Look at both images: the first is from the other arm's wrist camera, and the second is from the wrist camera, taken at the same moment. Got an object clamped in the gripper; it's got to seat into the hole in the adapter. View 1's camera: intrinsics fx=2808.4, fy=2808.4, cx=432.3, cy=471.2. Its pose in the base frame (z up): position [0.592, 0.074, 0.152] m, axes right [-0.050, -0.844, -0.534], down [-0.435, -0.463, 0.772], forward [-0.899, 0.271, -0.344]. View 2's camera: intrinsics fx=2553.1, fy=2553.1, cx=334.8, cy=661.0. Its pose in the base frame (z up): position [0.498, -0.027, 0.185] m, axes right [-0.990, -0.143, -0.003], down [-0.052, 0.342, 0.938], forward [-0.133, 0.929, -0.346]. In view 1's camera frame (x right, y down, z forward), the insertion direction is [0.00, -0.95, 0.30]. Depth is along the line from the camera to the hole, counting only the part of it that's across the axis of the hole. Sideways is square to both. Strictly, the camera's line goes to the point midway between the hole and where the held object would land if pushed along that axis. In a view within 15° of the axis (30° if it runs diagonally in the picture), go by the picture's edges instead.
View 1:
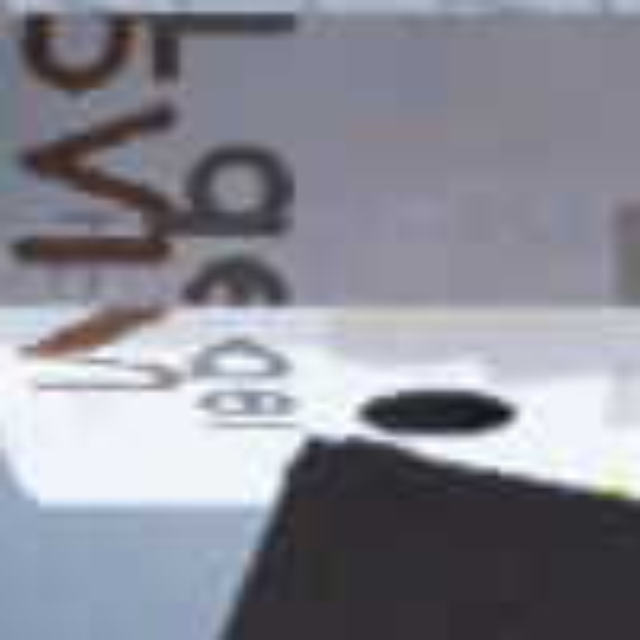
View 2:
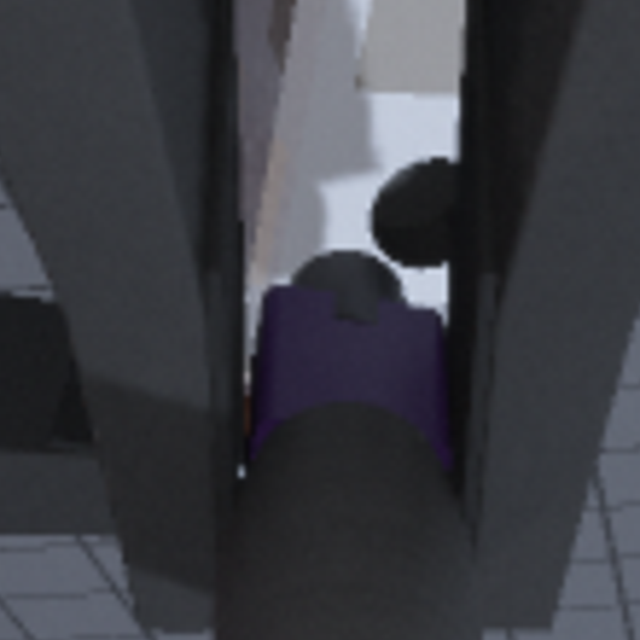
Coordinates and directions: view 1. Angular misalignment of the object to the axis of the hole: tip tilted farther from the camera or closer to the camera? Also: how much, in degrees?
12.5° farther
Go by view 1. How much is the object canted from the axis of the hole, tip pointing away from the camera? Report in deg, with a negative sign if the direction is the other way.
12.5
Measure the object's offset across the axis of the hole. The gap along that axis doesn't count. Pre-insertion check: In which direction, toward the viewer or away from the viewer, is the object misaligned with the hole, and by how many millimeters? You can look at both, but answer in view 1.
Toward the viewer, 6.0 mm
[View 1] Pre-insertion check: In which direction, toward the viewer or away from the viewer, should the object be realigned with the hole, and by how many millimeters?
Away from the viewer, 6.0 mm
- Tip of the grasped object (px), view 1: (359, 476)
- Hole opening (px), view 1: (437, 414)
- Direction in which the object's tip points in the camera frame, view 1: [0.02, -0.87, 0.50]
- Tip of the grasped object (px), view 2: (345, 300)
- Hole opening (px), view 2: (430, 214)
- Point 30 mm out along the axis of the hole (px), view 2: (566, 484)
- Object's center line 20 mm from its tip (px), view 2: (346, 483)
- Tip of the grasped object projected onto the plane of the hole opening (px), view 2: (328, 259)
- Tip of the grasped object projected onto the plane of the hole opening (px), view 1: (360, 372)
